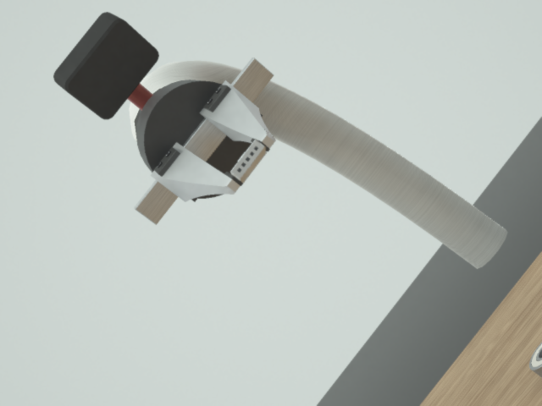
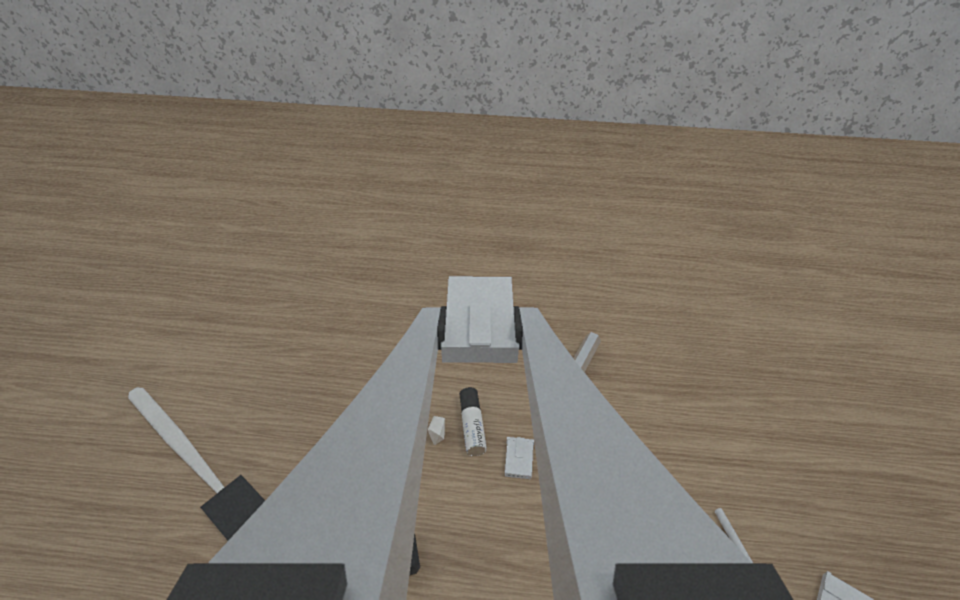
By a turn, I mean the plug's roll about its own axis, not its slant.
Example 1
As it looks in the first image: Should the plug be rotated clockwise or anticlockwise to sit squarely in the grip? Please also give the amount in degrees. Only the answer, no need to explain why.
1 degree clockwise
